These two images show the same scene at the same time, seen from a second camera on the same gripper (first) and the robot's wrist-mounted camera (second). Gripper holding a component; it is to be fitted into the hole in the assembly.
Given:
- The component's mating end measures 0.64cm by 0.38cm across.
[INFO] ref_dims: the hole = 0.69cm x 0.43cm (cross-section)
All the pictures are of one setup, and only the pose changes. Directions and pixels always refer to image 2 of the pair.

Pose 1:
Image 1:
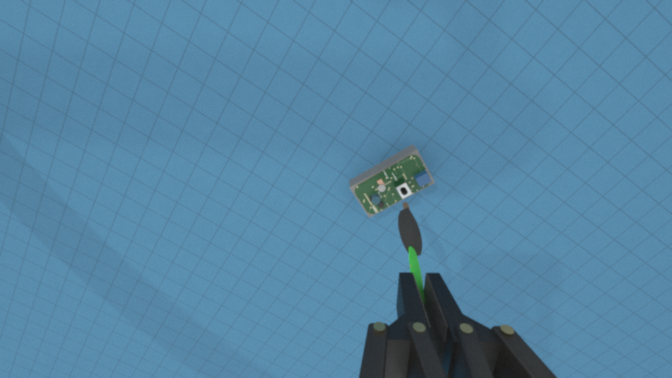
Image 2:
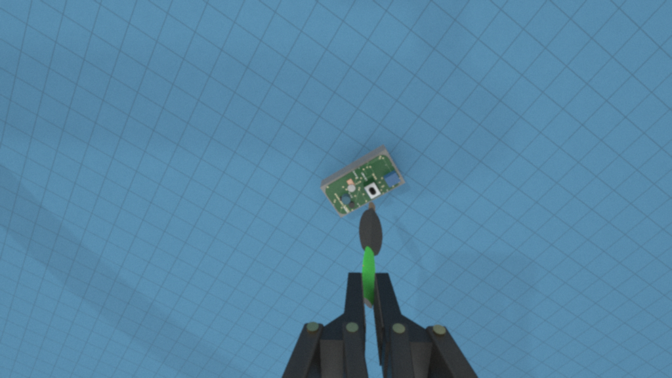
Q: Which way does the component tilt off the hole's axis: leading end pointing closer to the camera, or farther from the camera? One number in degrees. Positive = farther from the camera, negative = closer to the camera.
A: -4.1
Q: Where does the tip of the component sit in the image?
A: (372, 205)
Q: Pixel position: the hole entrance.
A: (372, 191)
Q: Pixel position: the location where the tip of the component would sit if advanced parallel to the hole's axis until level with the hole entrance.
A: (370, 194)

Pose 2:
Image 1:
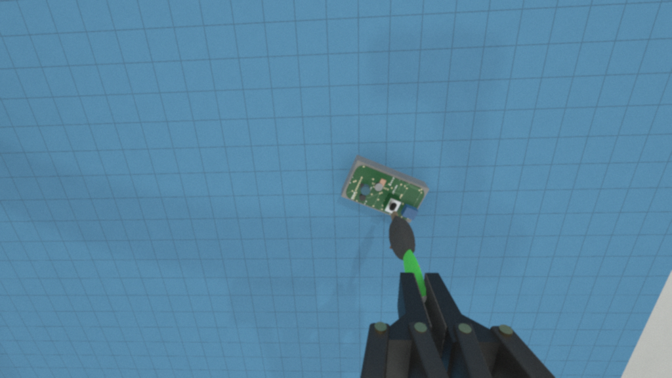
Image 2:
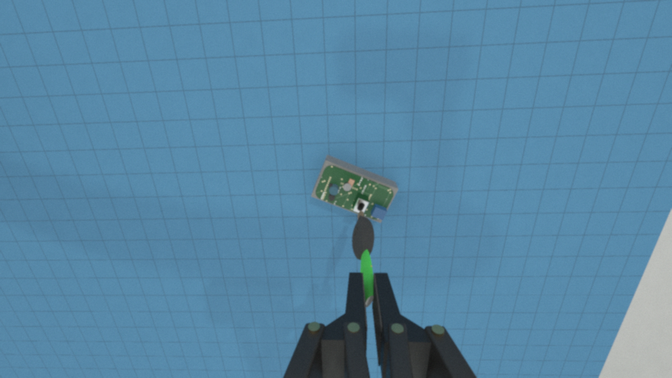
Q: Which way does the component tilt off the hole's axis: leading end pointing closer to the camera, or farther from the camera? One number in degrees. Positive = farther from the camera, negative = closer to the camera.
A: 0.0
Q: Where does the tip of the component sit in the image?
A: (360, 214)
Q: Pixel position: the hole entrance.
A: (360, 206)
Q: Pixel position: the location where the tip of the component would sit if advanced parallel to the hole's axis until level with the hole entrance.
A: (360, 208)

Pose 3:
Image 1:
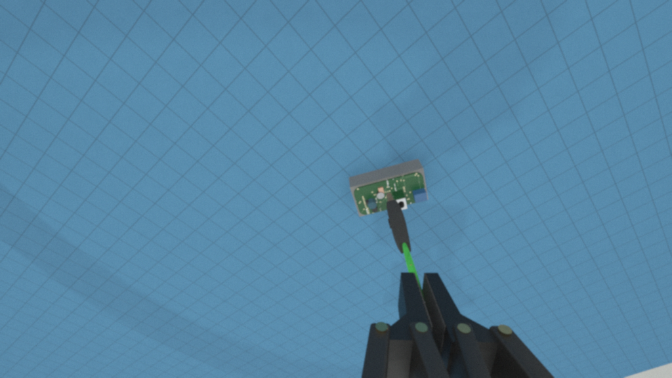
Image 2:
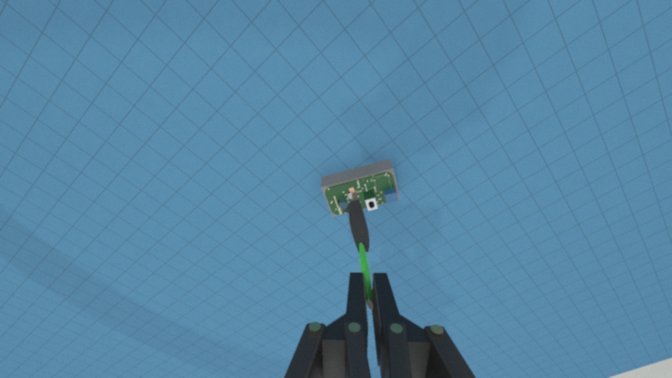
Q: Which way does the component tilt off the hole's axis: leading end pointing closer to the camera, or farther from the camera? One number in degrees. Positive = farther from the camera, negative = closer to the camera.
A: 0.0
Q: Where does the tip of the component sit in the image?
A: (354, 195)
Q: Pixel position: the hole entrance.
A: (371, 204)
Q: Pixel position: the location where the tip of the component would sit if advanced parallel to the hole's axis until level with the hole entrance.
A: (352, 178)

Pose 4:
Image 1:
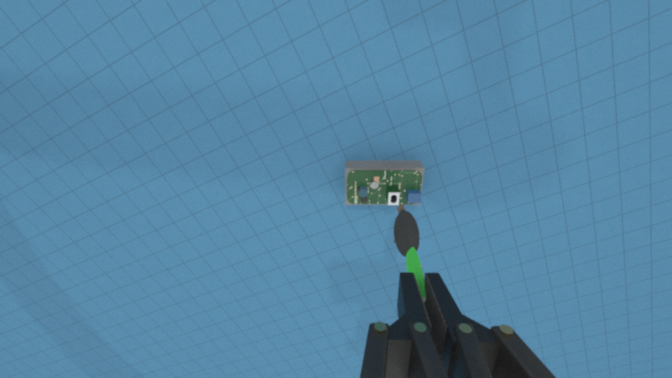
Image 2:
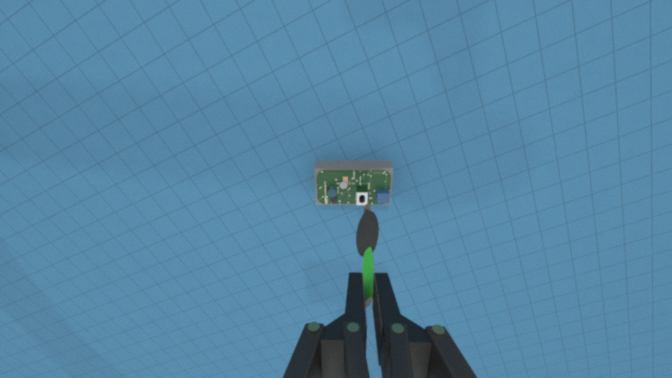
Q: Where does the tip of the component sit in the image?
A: (366, 206)
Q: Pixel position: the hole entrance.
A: (362, 199)
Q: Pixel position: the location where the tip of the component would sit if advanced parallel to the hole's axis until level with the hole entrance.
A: (365, 197)

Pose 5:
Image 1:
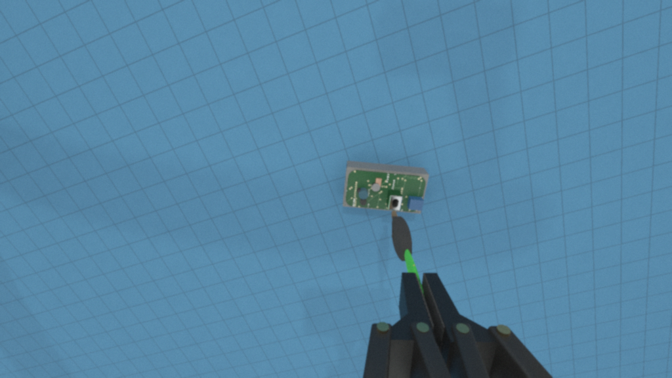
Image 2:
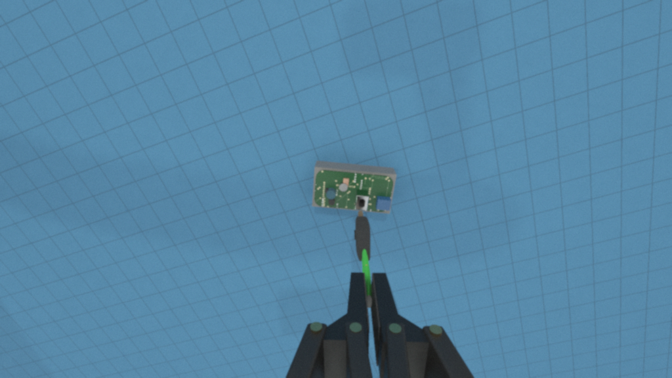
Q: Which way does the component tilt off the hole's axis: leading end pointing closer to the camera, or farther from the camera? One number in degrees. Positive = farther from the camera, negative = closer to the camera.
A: 0.0
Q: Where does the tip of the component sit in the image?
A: (360, 214)
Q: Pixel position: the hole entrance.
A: (361, 203)
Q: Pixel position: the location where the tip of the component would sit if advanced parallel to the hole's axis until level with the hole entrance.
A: (360, 212)

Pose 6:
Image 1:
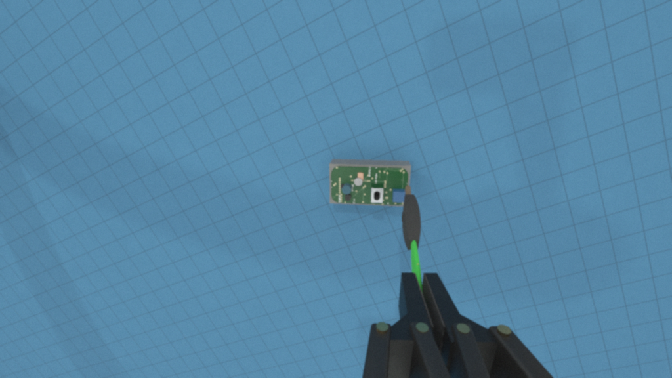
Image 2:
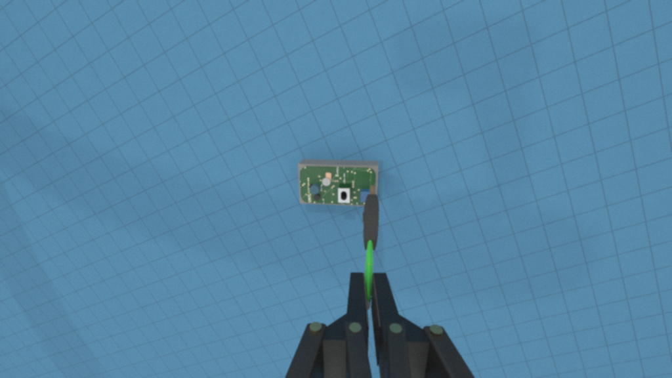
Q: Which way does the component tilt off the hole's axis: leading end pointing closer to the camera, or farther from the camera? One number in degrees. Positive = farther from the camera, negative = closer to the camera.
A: -18.7
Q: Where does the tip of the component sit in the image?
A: (372, 188)
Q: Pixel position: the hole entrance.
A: (343, 195)
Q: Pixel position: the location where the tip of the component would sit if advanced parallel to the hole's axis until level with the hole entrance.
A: (372, 185)
